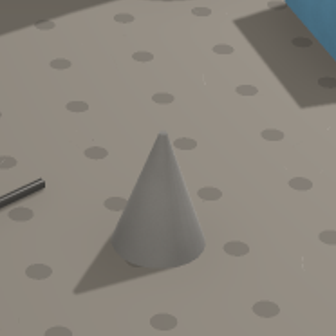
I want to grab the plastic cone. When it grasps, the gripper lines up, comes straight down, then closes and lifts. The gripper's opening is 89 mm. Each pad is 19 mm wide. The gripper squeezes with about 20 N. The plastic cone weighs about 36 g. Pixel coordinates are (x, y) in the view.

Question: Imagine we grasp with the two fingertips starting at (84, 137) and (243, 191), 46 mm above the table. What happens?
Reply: It's held firmly, and lifts cleanly.
